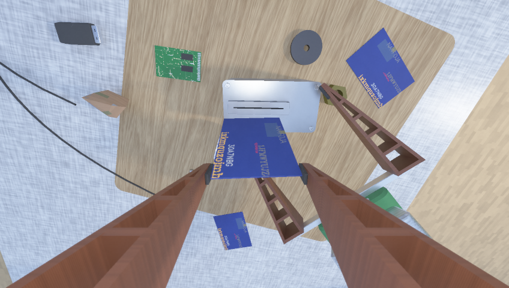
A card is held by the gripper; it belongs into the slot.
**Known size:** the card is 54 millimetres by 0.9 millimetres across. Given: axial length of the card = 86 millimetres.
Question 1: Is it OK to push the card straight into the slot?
No. Tilt the card's tail end 2.1° left and 9.6° up in the image, pivoting on its leading end. Move the card 7 mm right and 5 mm up in the image. Then guide it straight in.

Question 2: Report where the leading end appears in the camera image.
(251, 118)

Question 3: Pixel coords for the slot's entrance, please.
(258, 108)

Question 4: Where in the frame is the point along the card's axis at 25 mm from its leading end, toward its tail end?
(252, 129)

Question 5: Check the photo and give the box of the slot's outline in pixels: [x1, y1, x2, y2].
[234, 107, 282, 109]

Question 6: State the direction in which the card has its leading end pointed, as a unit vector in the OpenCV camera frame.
[-0.05, -0.52, 0.85]

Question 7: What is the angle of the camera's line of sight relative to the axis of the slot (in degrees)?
11.0°

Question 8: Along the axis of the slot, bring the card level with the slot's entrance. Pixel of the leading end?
(251, 113)

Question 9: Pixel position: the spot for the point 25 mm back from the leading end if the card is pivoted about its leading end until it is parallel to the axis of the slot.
(251, 125)
